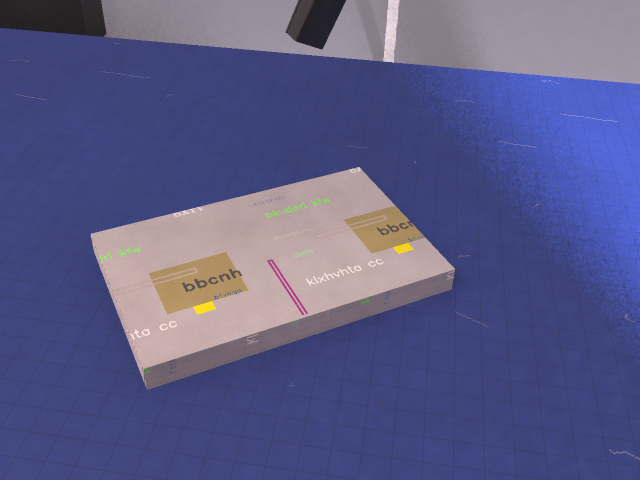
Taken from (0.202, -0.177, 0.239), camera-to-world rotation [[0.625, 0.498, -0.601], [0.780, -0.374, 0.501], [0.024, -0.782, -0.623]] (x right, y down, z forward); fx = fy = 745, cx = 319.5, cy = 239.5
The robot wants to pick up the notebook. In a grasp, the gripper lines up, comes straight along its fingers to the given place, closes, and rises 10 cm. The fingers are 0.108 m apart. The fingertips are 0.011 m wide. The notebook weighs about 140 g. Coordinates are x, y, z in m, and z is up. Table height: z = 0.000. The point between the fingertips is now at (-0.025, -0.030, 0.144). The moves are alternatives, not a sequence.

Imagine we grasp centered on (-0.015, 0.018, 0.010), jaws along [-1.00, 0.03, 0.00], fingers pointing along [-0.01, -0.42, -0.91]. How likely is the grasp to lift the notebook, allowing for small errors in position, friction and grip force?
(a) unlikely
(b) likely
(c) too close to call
b

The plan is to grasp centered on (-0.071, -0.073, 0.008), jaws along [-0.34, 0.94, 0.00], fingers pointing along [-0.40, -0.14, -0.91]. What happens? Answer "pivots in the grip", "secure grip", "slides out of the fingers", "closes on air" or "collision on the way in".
slides out of the fingers

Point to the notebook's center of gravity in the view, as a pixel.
(269, 261)
